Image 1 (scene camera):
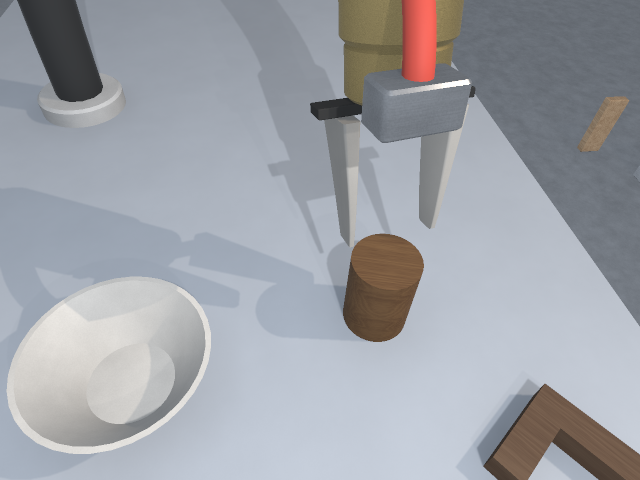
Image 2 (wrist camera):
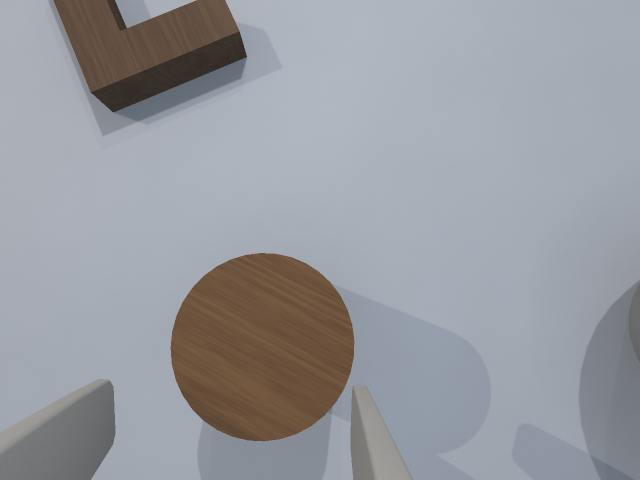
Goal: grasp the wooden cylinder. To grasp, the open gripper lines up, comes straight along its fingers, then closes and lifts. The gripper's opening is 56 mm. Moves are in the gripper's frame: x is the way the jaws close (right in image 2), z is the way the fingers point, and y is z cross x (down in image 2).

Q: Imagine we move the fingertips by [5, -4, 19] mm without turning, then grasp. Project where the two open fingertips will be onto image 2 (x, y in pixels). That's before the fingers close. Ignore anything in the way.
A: [164, 361] and [364, 365]

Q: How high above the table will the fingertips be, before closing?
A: 60 mm

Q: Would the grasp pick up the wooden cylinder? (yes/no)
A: yes
